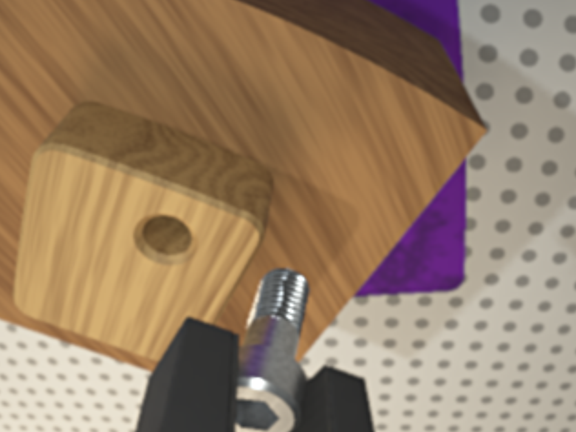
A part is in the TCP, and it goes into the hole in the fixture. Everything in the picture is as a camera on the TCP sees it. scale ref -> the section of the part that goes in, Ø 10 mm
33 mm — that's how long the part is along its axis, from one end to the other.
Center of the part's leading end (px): (285, 286)
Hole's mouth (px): (165, 240)
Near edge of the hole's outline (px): (168, 220)
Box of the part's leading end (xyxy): [261, 266, 309, 304]
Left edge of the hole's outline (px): (140, 235)
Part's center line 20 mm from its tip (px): (267, 356)
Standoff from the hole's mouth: 13 mm
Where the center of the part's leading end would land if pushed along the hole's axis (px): (290, 245)
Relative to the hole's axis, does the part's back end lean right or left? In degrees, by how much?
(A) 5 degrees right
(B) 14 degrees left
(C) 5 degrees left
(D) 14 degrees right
C
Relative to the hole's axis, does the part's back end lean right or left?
Left
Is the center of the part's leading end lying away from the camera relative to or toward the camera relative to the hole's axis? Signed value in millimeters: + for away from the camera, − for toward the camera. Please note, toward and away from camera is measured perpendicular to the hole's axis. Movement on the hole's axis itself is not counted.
-7
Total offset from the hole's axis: 28 mm
